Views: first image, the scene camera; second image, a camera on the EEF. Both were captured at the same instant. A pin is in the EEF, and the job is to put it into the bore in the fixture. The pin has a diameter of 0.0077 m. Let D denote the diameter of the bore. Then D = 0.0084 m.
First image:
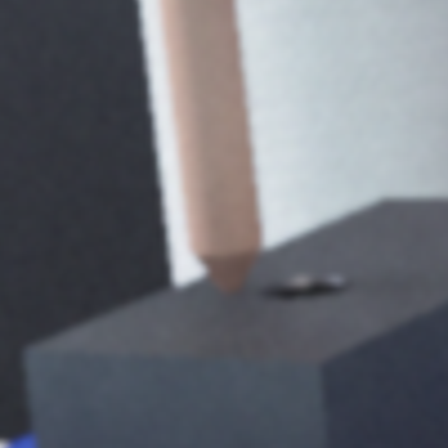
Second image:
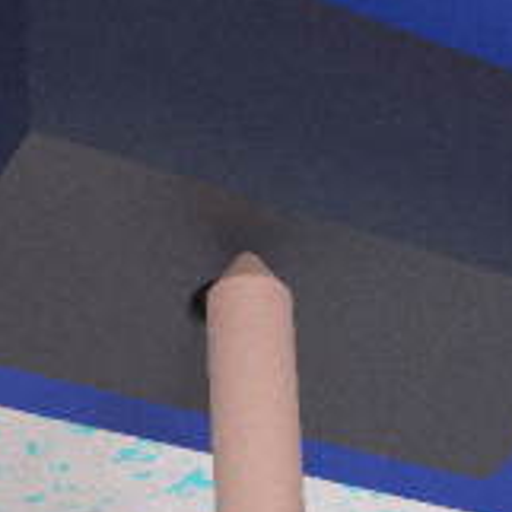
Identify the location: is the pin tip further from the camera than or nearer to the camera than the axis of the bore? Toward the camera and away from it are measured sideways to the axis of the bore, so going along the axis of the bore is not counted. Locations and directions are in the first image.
further
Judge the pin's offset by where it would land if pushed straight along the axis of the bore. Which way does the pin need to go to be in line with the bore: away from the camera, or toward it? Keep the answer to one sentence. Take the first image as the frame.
It needs to go toward the camera.
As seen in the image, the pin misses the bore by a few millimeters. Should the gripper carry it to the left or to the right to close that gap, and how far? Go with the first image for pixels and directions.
To the right, 7.3 mm
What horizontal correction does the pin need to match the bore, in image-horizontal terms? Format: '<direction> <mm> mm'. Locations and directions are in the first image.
right 7.3 mm
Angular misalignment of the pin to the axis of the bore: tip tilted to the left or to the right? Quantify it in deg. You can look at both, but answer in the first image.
1 deg right
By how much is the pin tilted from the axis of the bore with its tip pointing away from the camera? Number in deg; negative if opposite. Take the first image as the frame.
+2
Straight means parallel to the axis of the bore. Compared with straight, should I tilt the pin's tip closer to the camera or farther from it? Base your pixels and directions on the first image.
Closer to the camera.
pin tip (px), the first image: (231, 290)
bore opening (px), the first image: (306, 287)
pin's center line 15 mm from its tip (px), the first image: (213, 142)
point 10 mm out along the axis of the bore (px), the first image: (296, 188)
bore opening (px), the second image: (236, 305)
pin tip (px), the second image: (246, 258)
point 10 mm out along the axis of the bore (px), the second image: (244, 395)
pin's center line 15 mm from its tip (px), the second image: (254, 398)
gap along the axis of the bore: 0.2 mm
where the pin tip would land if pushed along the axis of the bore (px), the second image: (246, 257)
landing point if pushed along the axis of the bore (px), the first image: (231, 292)
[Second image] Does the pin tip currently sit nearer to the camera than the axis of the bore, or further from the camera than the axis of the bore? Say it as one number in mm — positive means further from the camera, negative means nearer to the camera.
-7.3
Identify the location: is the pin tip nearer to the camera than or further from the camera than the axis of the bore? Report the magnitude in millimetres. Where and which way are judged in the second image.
7.3 mm nearer
